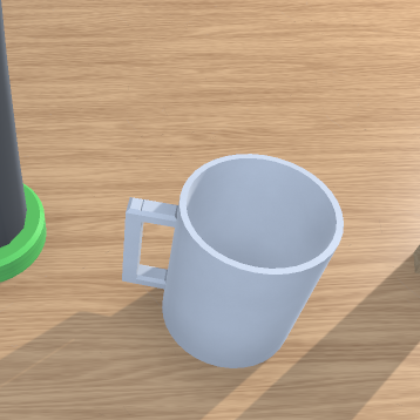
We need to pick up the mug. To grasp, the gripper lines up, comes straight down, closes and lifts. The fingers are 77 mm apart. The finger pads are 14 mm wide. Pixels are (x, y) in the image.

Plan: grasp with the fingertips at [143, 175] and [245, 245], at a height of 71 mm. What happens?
It's held firmly, and lifts cleanly.
